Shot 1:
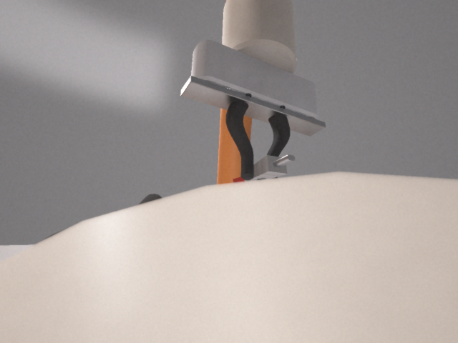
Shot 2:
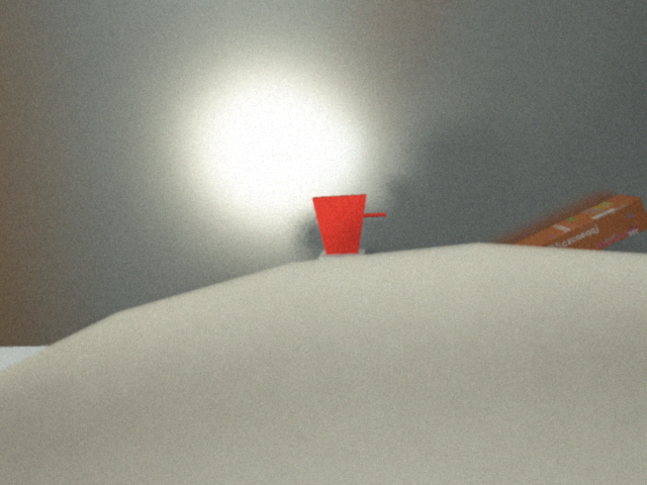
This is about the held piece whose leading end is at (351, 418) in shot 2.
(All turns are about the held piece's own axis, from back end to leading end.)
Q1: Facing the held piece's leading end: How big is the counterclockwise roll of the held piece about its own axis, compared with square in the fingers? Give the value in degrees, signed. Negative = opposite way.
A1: 6
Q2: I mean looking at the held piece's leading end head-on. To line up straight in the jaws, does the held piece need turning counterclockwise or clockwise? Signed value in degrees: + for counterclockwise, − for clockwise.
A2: -6
